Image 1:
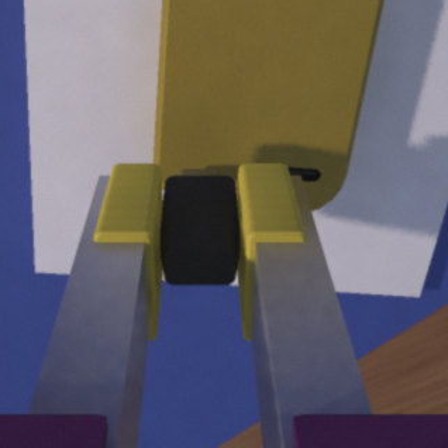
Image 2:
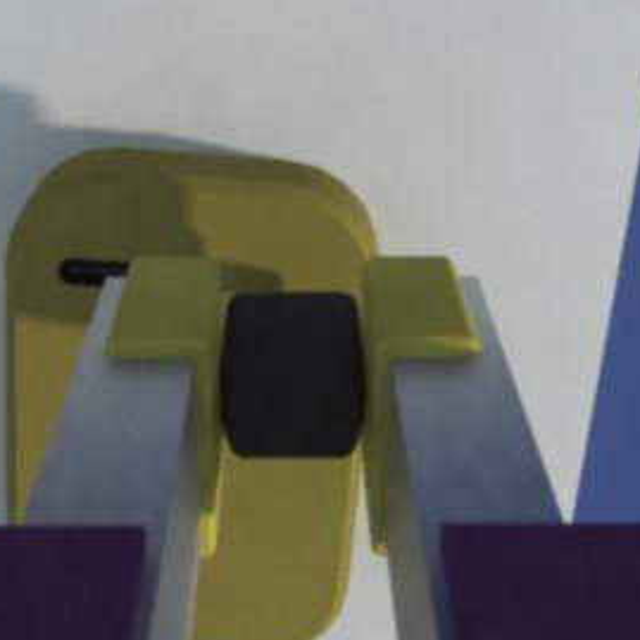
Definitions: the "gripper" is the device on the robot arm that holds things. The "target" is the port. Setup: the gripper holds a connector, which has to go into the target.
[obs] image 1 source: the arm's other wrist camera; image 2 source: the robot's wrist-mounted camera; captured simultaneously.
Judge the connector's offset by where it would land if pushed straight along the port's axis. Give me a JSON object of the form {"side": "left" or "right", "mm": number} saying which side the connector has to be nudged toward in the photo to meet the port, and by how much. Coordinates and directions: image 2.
{"side": "left", "mm": 20.6}
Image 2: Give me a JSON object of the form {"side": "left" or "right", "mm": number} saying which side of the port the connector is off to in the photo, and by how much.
{"side": "right", "mm": 20.6}
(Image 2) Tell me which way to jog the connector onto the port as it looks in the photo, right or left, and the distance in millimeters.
Left, 20.6 millimeters
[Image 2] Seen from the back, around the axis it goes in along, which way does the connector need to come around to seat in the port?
Clockwise
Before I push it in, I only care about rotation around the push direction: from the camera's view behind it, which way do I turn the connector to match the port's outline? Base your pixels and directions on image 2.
Clockwise
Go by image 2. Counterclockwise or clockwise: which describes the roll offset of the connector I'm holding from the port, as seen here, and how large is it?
Counterclockwise, 5°.
